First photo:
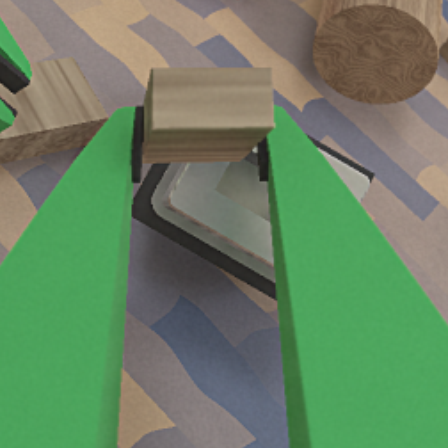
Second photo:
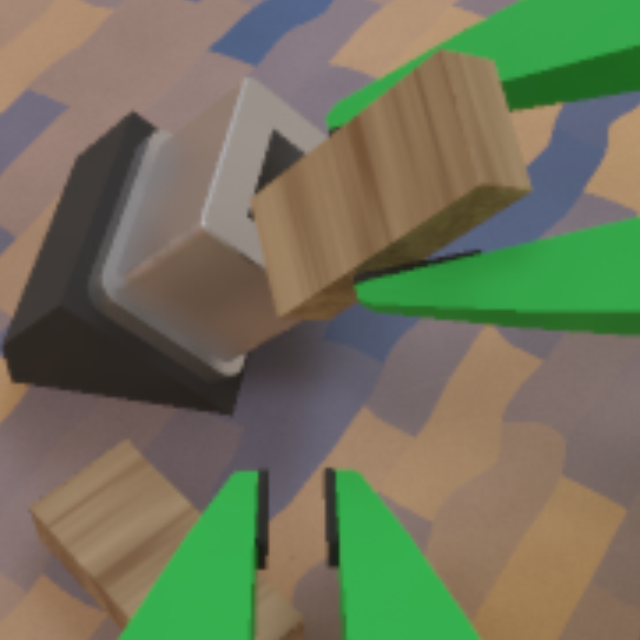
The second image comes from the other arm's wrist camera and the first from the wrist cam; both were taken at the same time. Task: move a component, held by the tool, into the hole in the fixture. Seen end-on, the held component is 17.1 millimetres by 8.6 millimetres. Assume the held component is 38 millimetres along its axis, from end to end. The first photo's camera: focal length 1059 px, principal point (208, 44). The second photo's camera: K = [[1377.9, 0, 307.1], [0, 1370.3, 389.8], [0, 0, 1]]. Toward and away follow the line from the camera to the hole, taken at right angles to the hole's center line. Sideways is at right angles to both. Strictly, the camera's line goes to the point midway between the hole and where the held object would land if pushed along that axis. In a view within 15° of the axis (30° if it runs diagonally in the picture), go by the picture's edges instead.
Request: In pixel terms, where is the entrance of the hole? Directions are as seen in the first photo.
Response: (270, 191)
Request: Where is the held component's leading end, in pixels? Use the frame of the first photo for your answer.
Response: (190, 137)
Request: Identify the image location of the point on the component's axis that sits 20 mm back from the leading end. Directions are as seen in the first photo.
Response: (200, 119)
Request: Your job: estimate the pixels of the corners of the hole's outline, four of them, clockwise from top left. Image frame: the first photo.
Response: (240, 143), (325, 193), (300, 240), (214, 189)
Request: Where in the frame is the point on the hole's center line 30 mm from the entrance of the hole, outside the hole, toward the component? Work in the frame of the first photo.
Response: (300, 189)
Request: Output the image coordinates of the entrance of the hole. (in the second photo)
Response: (285, 190)
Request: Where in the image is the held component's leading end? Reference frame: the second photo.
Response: (288, 260)
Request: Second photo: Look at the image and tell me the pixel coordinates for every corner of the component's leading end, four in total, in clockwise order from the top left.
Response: (248, 200), (299, 205), (328, 320), (277, 318)
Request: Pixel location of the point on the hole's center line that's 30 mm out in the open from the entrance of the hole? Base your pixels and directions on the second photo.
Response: (435, 88)
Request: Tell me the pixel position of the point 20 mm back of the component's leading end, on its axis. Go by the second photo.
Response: (383, 193)
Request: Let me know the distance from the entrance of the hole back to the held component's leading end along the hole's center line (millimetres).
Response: 6.5
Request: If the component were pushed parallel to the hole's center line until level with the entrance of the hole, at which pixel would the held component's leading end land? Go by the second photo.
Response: (257, 279)
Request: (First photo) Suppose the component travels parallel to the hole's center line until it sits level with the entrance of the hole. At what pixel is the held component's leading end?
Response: (187, 140)
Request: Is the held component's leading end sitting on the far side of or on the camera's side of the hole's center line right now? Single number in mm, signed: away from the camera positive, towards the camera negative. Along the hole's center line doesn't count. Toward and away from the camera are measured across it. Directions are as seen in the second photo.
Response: -15.5
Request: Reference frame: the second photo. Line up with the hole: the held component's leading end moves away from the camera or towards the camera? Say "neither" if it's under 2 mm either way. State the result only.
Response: Away
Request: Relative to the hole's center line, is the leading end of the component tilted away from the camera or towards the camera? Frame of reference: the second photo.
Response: Away
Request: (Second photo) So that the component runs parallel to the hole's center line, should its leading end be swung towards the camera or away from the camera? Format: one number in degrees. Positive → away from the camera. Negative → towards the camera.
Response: -4
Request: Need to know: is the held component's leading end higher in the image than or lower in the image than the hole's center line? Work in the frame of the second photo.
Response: Lower
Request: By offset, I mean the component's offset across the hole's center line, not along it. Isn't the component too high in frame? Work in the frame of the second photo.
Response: No
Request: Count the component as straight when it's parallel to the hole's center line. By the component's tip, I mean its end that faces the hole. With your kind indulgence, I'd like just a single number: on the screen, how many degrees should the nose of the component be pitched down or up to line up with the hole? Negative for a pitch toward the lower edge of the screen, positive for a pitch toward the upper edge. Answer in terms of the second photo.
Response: +3°
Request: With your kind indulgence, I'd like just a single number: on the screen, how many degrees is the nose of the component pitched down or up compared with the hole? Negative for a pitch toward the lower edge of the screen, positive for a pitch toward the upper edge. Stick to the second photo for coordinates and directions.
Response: -3°
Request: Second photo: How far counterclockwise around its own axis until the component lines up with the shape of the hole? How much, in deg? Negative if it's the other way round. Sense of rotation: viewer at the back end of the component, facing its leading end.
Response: -31
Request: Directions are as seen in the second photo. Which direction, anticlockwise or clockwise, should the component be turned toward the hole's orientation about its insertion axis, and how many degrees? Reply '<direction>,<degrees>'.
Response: clockwise,31
